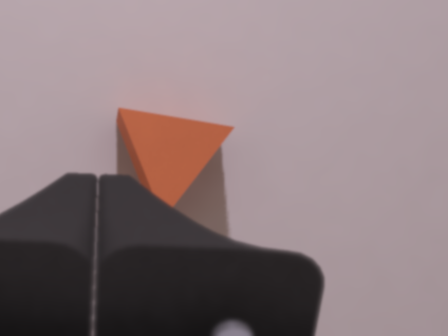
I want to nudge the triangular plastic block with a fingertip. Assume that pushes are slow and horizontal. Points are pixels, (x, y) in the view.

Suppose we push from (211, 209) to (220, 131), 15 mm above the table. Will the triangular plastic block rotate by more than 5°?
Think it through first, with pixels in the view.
In the view, it goes mostly up.
The center of mass is at (168, 155).
The push's line passes right of the center of mass.
Pushing up, right of the center of mass, turns it counterclockwise.
Answer: Yes
